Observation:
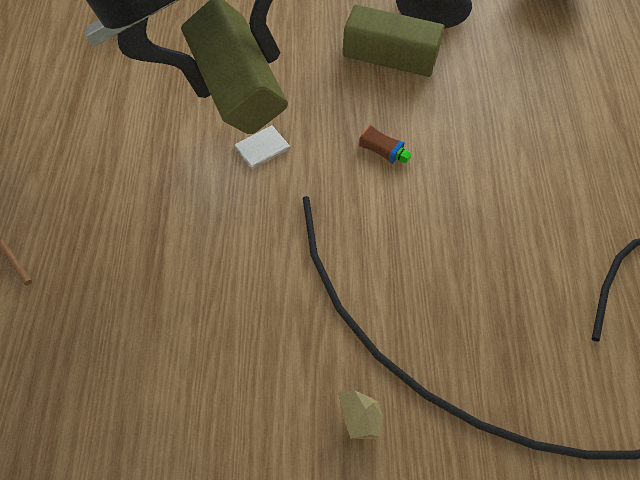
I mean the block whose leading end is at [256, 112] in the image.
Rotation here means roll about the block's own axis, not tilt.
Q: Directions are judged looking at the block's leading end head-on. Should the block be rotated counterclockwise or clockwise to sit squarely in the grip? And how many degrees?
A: clockwise, 17°
